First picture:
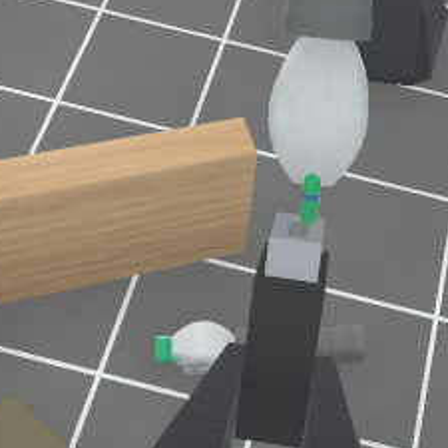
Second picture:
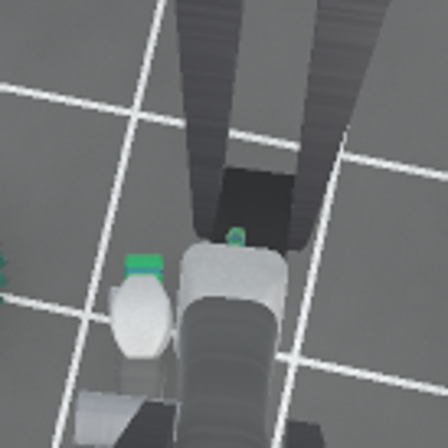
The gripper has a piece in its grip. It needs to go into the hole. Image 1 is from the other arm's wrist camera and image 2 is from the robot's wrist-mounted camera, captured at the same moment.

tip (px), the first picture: [309, 213]
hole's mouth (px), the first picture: [298, 226]
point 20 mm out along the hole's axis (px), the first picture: [315, 106]
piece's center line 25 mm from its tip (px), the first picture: [326, 41]
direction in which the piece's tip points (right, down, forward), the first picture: [-0.08, 0.91, 0.40]
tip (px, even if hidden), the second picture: [233, 257]
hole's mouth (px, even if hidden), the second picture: [237, 327]
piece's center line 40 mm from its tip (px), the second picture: [223, 398]
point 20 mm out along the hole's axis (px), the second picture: [226, 401]
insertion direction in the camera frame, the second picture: [0.07, -0.47, 0.88]
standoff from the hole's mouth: 6.6 mm
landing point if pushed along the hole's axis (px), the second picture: [237, 236]
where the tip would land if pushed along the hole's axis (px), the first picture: [303, 255]
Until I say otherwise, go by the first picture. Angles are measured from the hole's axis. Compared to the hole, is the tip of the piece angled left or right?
Right.
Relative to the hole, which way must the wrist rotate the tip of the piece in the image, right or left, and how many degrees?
Left, 2 degrees
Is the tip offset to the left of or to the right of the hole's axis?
right
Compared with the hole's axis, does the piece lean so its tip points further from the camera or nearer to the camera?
further
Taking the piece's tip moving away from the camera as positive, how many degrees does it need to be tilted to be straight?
-4°
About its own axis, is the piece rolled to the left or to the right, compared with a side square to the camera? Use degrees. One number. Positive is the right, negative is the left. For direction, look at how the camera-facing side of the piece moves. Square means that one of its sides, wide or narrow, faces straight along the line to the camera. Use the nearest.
-1
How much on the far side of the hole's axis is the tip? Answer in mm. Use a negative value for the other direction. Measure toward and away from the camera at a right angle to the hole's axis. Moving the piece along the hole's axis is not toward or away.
-14.6
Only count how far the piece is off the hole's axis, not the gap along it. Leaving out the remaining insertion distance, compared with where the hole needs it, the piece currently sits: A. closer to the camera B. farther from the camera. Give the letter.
A
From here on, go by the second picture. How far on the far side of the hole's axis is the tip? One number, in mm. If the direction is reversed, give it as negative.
-14.5
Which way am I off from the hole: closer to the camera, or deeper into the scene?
Closer to the camera.
